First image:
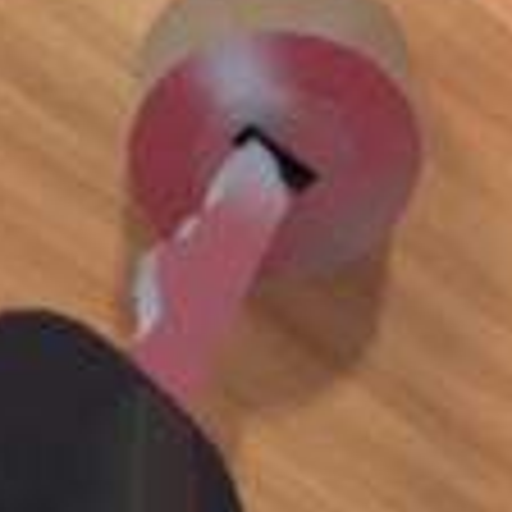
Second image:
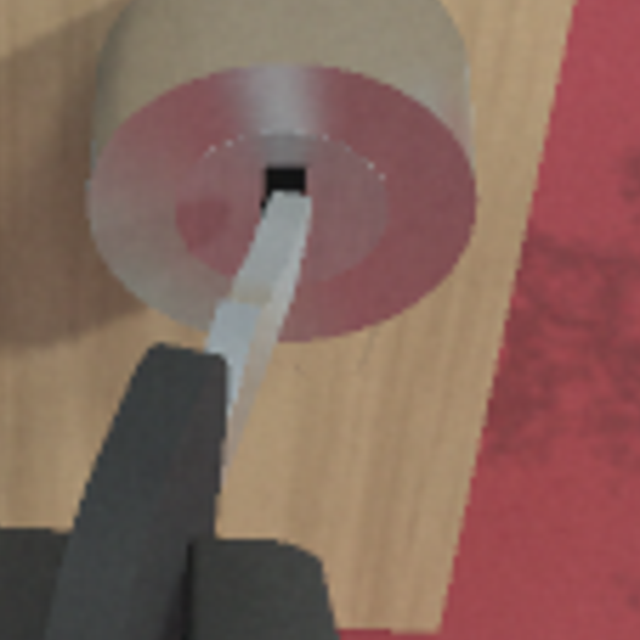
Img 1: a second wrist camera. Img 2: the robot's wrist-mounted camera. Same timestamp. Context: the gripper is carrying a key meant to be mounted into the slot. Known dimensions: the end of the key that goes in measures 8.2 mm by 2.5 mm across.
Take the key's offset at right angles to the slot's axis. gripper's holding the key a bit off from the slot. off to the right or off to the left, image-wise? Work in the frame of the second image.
to the right

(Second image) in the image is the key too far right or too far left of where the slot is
too far right

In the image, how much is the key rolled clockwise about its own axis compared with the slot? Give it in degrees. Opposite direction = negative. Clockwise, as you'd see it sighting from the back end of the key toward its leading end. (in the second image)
0

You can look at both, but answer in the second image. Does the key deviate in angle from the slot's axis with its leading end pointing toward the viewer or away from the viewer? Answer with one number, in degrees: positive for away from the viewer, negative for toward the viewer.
13

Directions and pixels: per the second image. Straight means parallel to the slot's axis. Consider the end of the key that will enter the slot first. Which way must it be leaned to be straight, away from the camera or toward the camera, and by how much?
Toward the camera, 13°

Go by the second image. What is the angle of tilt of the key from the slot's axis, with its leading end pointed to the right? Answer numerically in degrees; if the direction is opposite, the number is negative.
11

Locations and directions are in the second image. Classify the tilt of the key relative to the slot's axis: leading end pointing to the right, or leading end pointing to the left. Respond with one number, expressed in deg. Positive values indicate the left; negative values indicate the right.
-11

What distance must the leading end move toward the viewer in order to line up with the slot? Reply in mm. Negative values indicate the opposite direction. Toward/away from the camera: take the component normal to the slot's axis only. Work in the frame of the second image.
-2.8

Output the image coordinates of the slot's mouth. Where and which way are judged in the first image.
(275, 158)

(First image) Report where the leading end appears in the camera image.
(254, 155)

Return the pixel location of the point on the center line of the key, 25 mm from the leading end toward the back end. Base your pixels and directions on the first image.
(154, 354)

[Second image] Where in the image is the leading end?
(291, 210)

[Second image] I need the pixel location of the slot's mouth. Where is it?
(281, 211)

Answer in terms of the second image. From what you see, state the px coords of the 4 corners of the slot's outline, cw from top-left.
(265, 163), (307, 165), (297, 257), (256, 255)

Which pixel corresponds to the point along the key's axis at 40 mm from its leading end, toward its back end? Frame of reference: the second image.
(142, 601)

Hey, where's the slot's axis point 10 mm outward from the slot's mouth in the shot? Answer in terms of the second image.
(281, 321)

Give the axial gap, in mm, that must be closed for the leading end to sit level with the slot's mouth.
2.7 mm

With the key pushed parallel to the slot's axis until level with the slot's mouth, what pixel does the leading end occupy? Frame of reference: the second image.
(291, 180)

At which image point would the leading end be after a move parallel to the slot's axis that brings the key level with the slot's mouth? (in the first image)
(254, 137)

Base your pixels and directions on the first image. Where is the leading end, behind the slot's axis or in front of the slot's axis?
In front

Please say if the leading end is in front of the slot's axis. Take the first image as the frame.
Yes
